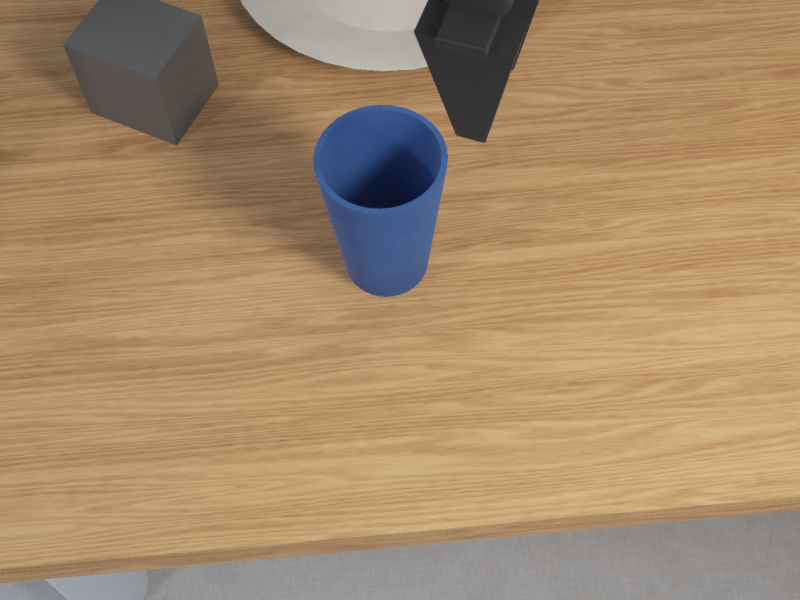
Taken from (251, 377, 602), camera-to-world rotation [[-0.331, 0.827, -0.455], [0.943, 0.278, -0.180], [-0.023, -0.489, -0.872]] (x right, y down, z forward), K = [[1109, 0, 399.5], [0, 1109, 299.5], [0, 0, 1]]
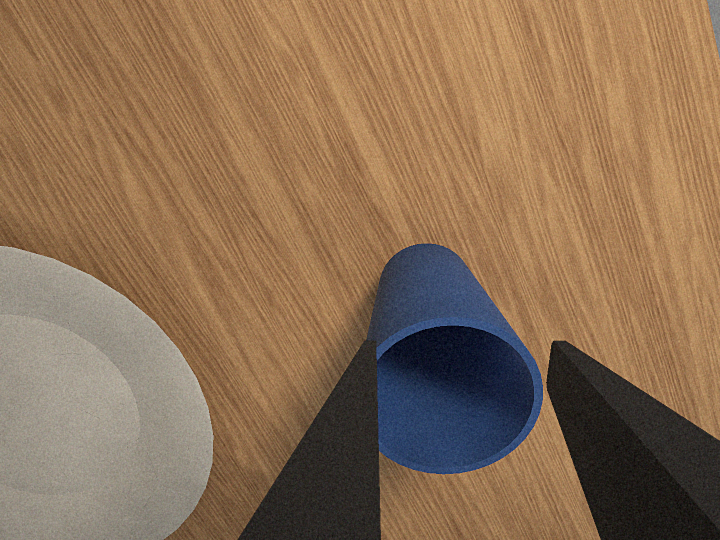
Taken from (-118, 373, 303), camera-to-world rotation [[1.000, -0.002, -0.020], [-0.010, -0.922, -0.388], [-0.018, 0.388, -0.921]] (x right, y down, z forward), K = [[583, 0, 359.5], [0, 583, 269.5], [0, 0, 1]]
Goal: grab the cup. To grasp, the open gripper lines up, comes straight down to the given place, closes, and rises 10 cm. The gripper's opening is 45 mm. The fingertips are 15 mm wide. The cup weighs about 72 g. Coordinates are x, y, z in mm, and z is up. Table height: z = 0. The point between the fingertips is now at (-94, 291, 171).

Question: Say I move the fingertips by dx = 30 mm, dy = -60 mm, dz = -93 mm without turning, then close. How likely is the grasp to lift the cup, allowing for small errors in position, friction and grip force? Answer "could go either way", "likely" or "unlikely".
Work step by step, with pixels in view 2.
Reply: Open fingertips: (440, 367) and (541, 367)
Their height above the table: 78 mm
Way in: clear.
The fingers overlap it by 31 mm from their tips.
Width at the pads: 7 mm
Once gripped, the pads press on it about 10° from head-on.
Weight: about 72 g
Center of mass: (434, 331), 34 mm horizontally from the middle of where it's gripped
The pads can hold that.
Answer: likely
